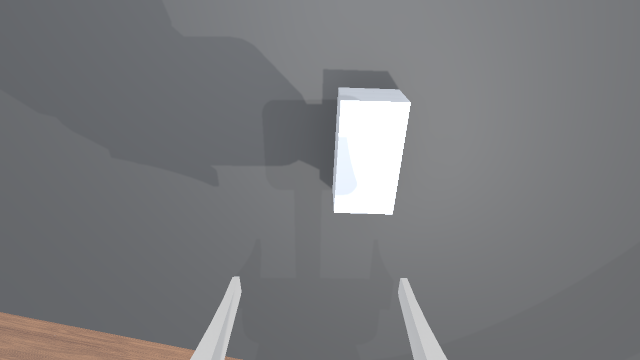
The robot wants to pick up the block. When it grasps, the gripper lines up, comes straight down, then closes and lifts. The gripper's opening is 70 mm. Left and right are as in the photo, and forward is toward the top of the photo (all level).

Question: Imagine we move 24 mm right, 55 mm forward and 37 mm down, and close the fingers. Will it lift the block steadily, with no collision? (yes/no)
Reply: no

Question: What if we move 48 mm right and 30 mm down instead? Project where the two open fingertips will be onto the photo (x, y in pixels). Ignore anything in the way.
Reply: (344, 241) and (478, 242)

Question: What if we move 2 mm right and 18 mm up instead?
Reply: (234, 317) and (412, 319)
